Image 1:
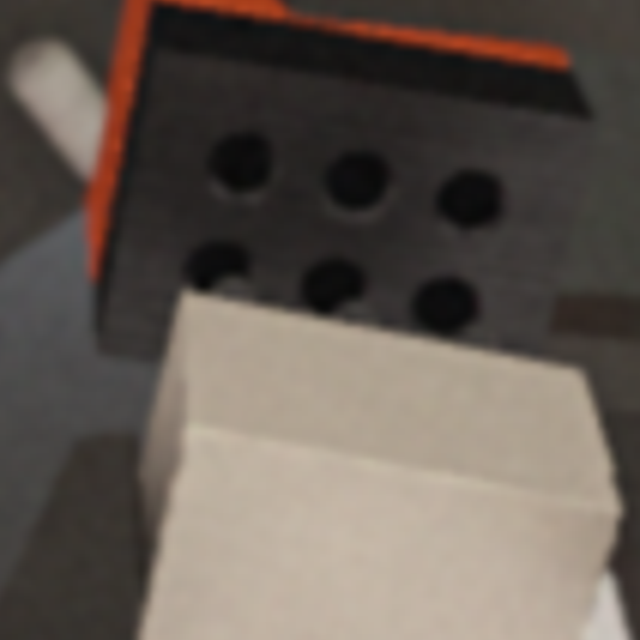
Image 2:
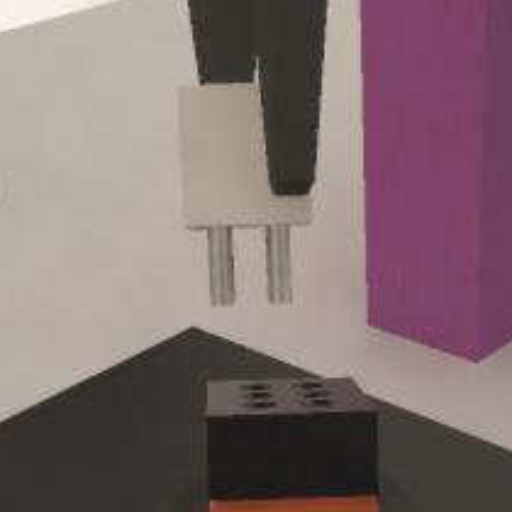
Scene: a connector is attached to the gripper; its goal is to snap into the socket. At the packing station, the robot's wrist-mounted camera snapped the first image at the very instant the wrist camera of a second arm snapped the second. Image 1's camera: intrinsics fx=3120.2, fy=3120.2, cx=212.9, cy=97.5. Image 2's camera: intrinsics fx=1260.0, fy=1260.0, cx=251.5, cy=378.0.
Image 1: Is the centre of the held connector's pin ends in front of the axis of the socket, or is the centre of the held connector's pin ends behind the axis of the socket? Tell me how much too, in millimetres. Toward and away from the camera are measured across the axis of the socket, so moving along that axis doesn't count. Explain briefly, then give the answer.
Image 1: tip at (340, 379), socket at (345, 239)
Image 2: tip at (251, 301), socket at (285, 394)
Let g be the gap along the axis, d the offset away from image 1's camera, and s the offset to the right in image 1
s ≈ -2.7 mm
In image 1 it looks 8.7 mm out along the axis: 0.39 g + 0.92 d + 0.01 s = 8.7
In image 2 it looks 13.5 mm out along the axis: 0.99 g - 0.08 d - 0.14 s = 13.5
Solving: g = 13.6 mm, d = 3.7 mm
Final answer: Behind, 3.7 mm
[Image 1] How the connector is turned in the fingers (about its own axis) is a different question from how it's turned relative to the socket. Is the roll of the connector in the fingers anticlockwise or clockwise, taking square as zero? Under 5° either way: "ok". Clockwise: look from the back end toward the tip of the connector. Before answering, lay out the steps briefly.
Across its tip, its midline runs from (203, 352) to (475, 405)
Square in the fingers, that would run from (200, 385) to (479, 373)
So it's rolled about 15° clockwise
Final answer: Clockwise
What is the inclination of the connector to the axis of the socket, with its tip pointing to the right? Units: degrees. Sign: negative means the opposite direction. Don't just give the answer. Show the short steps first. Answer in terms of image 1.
Tip at (340, 379)
20 mm back along its center line: (360, 524)
If it were straight, that would be at (374, 521)
The difference has a component of 13.8 px to the left
At about 16.96 px/mm, that's 13.8 / 16.96 = 0.8 mm
Its back end leans asin(0.8 / 20) = 2° that way, so its tip points to the right
Final answer: 2
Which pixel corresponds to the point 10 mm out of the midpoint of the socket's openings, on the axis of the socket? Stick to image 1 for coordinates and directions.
(361, 297)
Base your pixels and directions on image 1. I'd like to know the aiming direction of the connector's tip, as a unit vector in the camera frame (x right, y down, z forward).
[-0.02, -0.34, 0.94]
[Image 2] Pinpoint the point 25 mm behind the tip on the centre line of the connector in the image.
(243, 124)
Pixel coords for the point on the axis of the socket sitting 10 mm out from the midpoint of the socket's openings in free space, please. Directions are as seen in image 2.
(283, 325)
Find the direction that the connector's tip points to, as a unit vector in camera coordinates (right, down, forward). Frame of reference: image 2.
[0.04, 0.99, 0.11]
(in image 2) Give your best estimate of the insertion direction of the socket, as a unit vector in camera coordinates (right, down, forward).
[0.03, 0.99, 0.15]
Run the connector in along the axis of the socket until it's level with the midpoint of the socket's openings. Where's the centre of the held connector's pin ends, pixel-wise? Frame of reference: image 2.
(254, 394)
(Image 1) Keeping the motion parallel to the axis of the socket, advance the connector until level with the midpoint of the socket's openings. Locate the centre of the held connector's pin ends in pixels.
(320, 297)
